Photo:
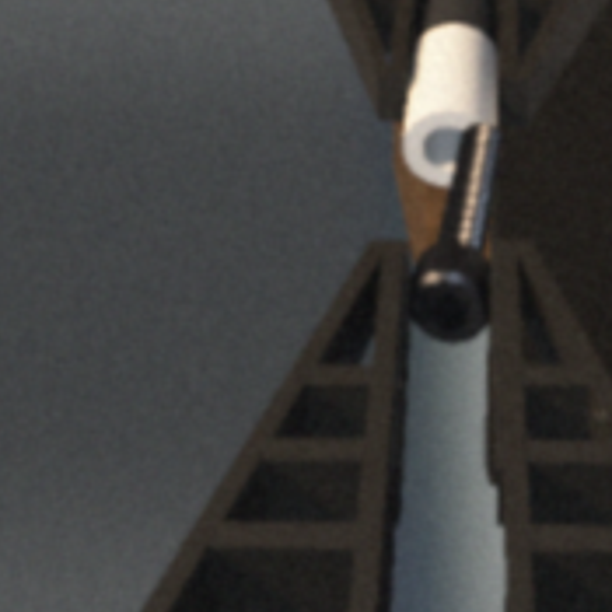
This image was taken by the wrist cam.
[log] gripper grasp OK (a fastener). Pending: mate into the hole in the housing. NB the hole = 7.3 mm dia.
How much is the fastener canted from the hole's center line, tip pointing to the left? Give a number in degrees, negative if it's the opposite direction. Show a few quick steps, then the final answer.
Tip at [481, 140]
30 mm back along its center line: [451, 292]
If it were straight, that would be at [474, 314]
The difference has a component of 24.3 px to the left
At about 8.86 px/mm, that's 24.3 / 8.86 = 2.7 mm
Its back end leans asin(2.7 / 30) = 5° that way, so its tip points to the right
Final answer: -5
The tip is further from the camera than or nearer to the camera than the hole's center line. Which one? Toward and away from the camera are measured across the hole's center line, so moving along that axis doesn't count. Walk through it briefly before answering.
Tip at [481, 140], hole at [449, 148]
Gap along the axis ≈ 0.5 mm
Pushed straight in, it lands at [481, 138]
Its miss has a component of 13.6 px nearer to the camera
Scale that way ≈ 6.07 px/mm
Offset = 13.6 / 6.07 = 2.2 mm
Final answer: Nearer
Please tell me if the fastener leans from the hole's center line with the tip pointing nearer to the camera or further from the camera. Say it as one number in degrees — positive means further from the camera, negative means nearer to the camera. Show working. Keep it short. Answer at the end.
If it were straight, the fastener would be seen about 39° from end-on
It's seen about 34° from end-on
Its back end leans 39 - 34 = 5° nearer to the camera, so its tip points further from the camera
Final answer: 5
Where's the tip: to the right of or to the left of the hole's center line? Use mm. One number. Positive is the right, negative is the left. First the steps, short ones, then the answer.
Tip at [481, 140], hole at [449, 148]
Gap along the axis ≈ 0.5 mm
Pushed straight in, it lands at [481, 138]
Its miss has a component of 32.1 px to the right
Scale that way ≈ 7.38 px/mm
Offset = 32.1 / 7.38 = 4.3 mm
Final answer: 4.3
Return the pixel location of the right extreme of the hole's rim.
[475, 151]
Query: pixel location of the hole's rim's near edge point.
[450, 126]
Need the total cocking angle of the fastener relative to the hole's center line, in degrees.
7 degrees
